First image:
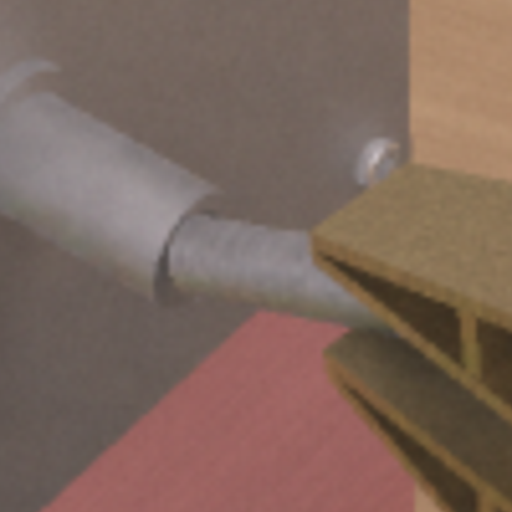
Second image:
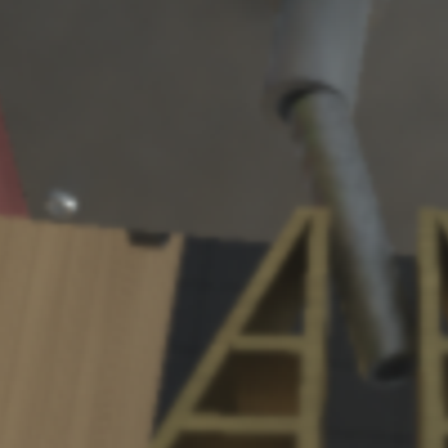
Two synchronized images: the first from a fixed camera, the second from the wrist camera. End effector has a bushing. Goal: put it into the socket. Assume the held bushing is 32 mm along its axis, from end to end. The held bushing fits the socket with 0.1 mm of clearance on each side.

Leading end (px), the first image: [195, 255]
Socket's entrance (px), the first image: [195, 250]
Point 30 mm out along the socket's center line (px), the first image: [510, 430]
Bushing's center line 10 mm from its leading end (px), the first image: [296, 274]
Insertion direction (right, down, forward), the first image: [-0.78, -0.49, 0.39]
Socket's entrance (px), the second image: [306, 110]
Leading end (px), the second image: [317, 111]
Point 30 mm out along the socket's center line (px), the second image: [263, 350]
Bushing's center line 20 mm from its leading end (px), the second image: [364, 269]
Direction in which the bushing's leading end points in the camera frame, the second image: [-0.24, -0.77, 0.59]
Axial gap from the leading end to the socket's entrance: 1.2 mm
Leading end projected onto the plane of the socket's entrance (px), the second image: [318, 102]
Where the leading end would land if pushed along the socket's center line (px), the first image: [182, 248]

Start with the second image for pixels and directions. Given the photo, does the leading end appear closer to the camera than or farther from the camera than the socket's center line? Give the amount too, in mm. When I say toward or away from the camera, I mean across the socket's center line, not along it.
1.6 mm closer

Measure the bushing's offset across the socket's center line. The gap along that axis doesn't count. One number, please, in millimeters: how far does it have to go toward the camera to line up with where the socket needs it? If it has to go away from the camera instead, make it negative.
-1.6 mm

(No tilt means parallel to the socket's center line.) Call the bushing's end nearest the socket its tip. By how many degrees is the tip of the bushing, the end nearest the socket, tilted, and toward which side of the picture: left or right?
21° to the left

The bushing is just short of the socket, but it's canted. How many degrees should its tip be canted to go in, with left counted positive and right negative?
-21°
